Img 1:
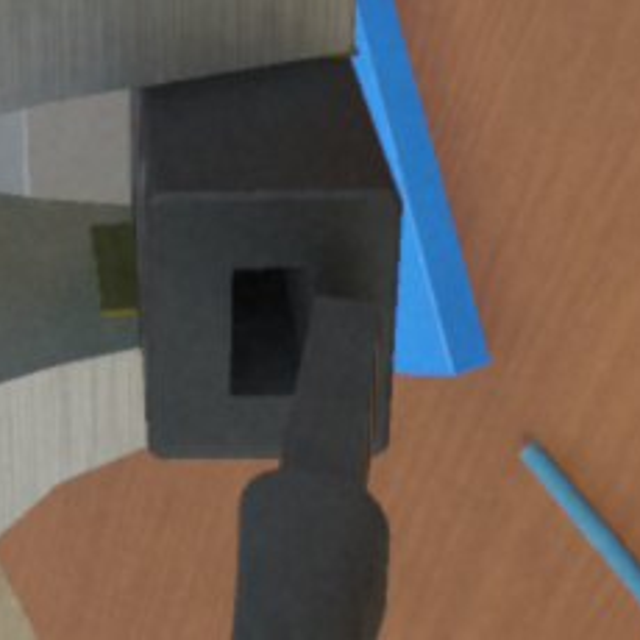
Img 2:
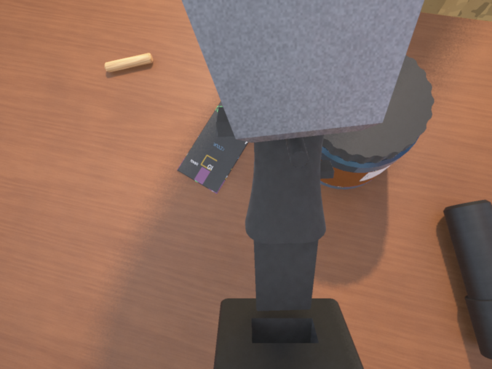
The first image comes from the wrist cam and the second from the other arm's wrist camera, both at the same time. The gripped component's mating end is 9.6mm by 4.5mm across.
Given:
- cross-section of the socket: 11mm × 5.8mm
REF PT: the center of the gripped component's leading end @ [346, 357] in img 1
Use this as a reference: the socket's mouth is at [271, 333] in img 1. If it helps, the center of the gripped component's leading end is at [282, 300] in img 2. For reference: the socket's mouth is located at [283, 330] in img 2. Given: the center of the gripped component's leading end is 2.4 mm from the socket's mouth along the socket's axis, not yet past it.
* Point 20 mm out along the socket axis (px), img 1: [314, 559]
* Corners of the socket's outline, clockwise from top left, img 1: [231, 268], [315, 267], [310, 396], [229, 397]
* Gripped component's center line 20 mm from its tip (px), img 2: [285, 216]
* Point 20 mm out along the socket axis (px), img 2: [288, 224]
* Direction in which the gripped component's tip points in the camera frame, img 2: [0.04, 0.82, 0.57]
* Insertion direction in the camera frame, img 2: [0.00, 0.94, 0.33]
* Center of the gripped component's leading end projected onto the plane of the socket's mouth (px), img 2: [281, 310]
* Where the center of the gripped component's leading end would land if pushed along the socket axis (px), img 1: [340, 334]
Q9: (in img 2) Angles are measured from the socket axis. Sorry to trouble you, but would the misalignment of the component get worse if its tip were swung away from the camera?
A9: Yes
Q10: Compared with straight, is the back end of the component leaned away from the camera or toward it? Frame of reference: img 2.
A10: Toward the camera
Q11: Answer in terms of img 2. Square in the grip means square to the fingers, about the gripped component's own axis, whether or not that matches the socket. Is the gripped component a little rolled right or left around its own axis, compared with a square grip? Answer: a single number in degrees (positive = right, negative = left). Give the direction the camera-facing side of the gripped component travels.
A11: 0
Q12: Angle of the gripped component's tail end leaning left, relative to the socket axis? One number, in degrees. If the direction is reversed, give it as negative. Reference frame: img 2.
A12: 0
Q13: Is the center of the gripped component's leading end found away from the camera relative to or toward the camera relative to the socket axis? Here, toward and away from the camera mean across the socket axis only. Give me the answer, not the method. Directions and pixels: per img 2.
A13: Away
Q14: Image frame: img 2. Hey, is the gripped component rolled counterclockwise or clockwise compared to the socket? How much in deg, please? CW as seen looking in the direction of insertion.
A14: 0 deg
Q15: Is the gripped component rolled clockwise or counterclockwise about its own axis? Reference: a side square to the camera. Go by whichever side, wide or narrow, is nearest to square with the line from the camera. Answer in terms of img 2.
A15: Counterclockwise
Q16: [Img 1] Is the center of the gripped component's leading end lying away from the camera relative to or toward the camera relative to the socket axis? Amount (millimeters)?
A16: Away, 1.2 mm
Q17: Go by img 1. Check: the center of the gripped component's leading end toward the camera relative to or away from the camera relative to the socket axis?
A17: Away
